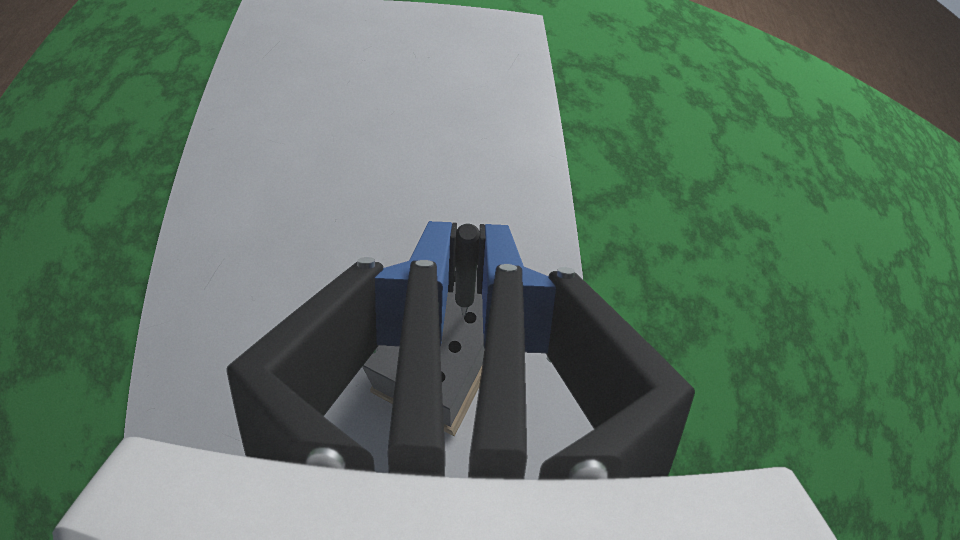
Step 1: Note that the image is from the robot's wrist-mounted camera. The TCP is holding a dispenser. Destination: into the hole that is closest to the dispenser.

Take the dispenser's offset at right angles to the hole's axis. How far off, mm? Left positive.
2.9 mm
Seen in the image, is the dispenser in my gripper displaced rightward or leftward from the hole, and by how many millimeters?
Leftward, 2.9 mm
